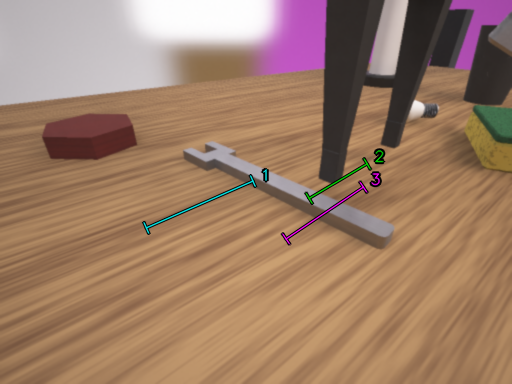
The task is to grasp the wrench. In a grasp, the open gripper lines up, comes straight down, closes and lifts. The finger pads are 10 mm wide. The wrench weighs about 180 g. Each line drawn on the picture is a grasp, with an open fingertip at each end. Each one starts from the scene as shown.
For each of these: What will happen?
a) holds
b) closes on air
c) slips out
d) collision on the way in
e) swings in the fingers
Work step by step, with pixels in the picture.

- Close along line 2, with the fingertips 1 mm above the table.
Open fingertips: (309, 198) and (367, 163)
Way in: a finger hits the wrench at (303, 187).
Answer: d

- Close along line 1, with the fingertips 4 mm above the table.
Open fingertips: (146, 227) and (252, 181)
Way in: a finger hits the wrench at (258, 177).
Answer: d
